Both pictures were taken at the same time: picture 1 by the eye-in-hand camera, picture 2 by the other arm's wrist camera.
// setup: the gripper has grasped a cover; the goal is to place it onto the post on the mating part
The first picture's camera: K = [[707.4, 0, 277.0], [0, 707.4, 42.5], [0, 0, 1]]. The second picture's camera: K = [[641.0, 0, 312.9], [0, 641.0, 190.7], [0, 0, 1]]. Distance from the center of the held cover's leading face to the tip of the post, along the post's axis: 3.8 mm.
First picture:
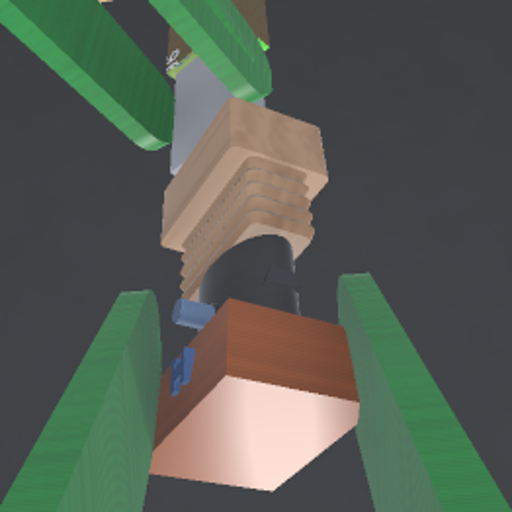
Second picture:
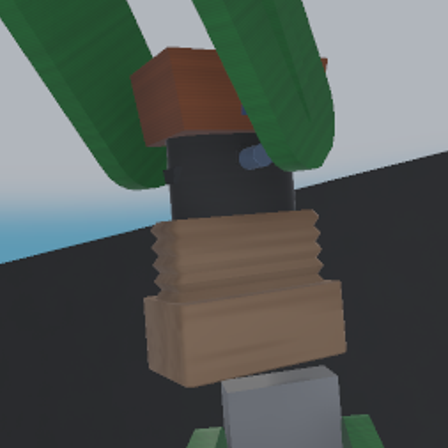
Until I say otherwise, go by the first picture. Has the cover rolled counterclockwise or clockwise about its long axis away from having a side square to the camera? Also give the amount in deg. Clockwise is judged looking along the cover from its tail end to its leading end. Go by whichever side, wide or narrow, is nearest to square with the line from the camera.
clockwise, 29.3°

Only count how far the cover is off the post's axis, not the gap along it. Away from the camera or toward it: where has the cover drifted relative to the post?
Toward it

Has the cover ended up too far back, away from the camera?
No

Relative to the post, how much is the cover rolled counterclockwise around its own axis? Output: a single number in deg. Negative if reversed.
17.2

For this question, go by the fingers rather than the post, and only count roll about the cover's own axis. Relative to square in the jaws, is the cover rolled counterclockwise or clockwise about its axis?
clockwise

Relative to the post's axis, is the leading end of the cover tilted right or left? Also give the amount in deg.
0.0°
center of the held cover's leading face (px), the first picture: (240, 161)
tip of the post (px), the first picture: (218, 158)
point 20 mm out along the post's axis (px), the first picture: (219, 236)
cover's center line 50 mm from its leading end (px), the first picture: (250, 406)
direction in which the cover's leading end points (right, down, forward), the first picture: [-0.07, -0.61, 0.79]
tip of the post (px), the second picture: (278, 378)
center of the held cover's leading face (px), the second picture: (248, 360)
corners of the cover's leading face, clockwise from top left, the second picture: (146, 368), (293, 338), (349, 352), (187, 389)
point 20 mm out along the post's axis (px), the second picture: (269, 270)
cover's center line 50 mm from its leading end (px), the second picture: (226, 94)
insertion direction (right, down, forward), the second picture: [0.08, 1.00, -0.04]
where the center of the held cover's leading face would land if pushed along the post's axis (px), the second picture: (249, 381)
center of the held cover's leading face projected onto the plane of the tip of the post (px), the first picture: (239, 148)
